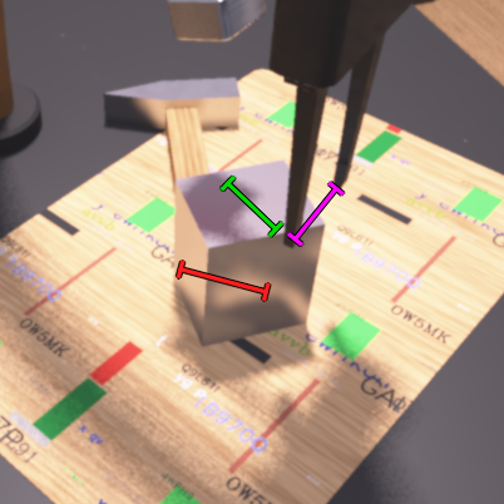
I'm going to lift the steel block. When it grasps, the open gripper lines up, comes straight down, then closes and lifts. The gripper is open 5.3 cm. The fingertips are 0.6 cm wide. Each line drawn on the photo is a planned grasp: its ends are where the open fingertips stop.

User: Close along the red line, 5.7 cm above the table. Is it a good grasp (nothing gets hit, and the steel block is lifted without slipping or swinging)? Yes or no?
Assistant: No
